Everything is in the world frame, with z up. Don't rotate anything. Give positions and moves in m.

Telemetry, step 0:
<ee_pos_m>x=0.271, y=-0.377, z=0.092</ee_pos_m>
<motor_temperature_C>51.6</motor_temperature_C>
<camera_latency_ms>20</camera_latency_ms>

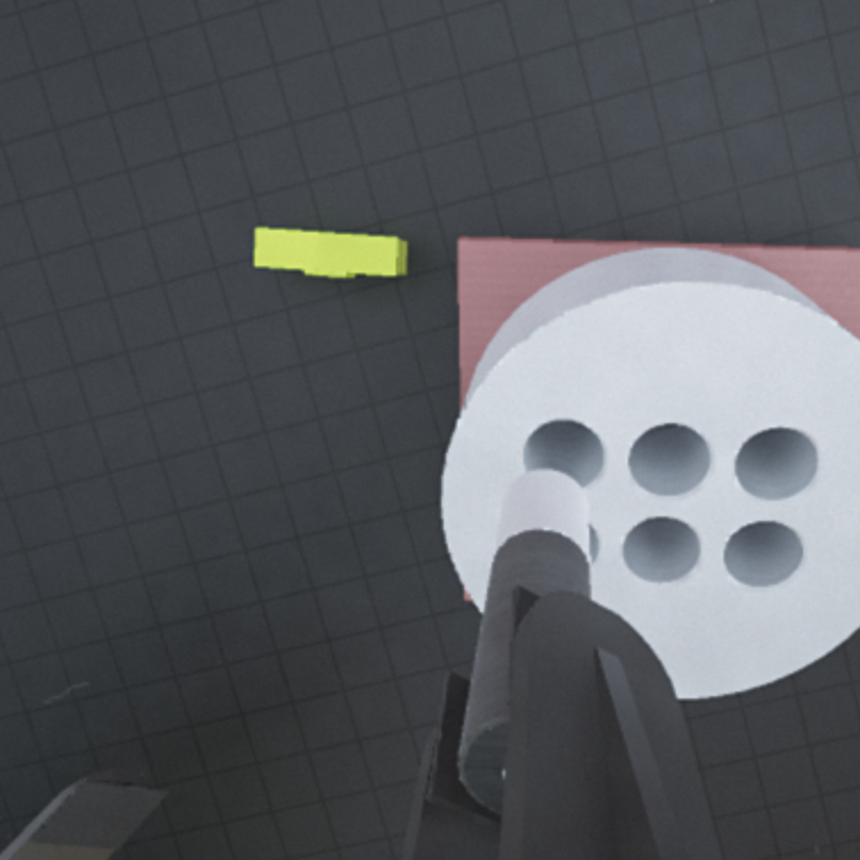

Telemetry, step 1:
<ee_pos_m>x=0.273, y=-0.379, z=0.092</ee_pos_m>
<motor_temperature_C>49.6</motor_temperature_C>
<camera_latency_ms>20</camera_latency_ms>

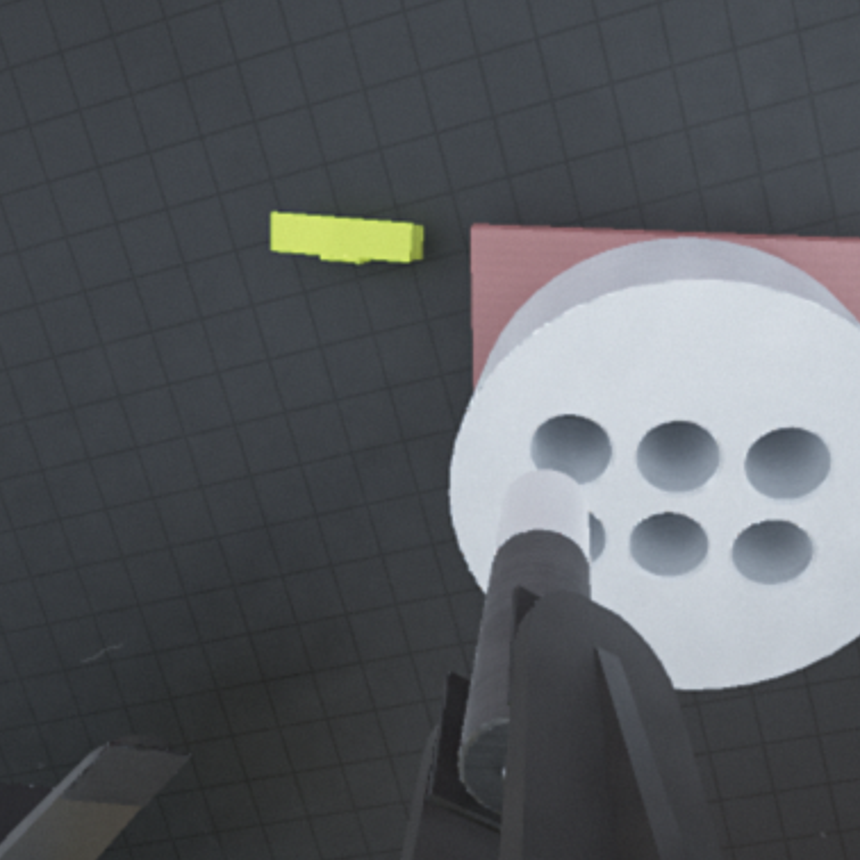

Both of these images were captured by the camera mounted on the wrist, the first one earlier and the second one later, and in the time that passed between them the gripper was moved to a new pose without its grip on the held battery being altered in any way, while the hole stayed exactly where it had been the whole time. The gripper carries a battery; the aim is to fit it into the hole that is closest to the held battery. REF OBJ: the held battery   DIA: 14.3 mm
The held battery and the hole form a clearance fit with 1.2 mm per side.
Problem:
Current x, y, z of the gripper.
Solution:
x=0.273, y=-0.379, z=0.092
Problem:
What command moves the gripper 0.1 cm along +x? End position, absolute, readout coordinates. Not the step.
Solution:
x=0.274, y=-0.379, z=0.092
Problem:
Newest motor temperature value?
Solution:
49.6 C
